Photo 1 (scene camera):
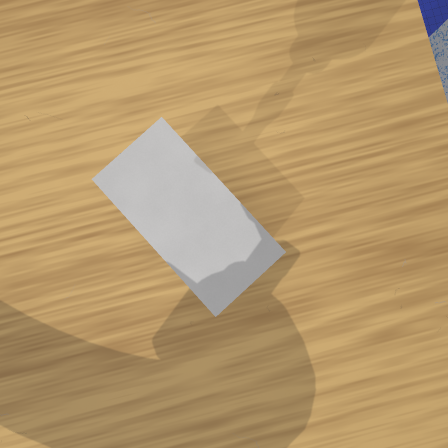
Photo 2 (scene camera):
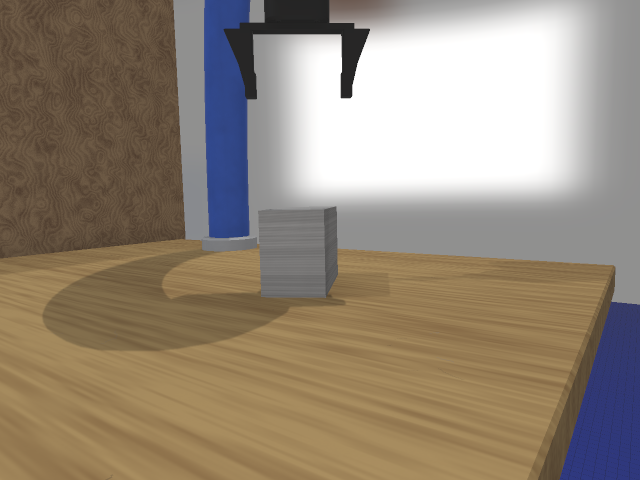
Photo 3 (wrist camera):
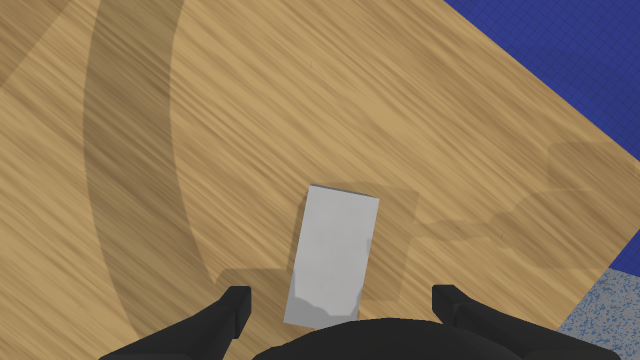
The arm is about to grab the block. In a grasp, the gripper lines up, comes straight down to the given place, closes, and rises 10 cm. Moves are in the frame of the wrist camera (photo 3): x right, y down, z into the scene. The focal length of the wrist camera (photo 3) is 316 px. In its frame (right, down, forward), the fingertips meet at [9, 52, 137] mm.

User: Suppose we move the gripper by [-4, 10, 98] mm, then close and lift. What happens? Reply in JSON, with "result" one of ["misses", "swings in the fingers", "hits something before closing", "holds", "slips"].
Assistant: {"result": "misses"}
